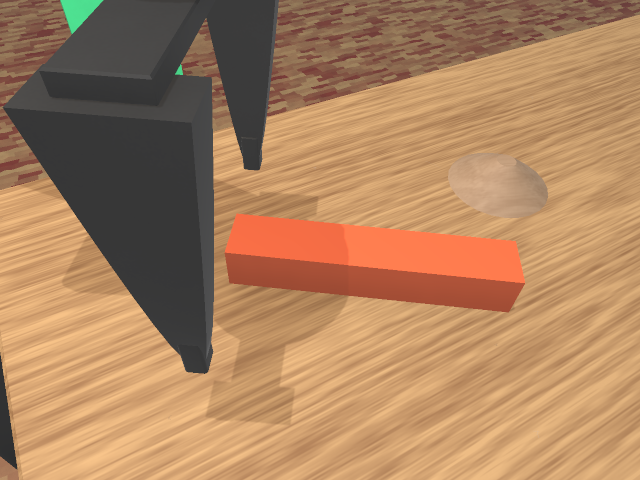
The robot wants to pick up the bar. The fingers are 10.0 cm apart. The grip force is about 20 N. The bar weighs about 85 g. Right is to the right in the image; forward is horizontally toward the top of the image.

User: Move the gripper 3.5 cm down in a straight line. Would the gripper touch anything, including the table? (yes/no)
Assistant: no
